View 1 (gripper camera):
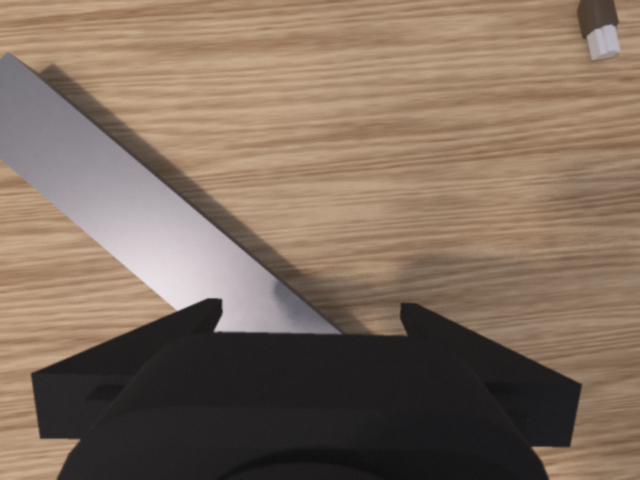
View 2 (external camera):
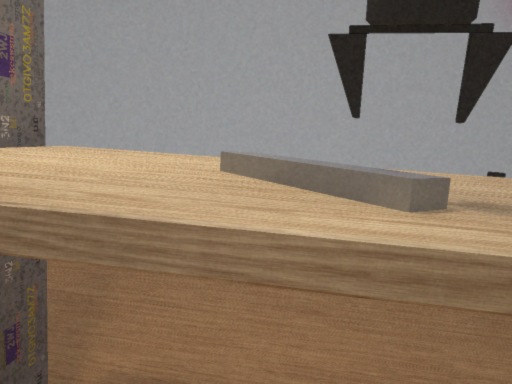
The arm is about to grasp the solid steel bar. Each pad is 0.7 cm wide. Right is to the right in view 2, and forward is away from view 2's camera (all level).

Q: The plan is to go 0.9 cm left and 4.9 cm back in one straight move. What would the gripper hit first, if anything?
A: Nothing
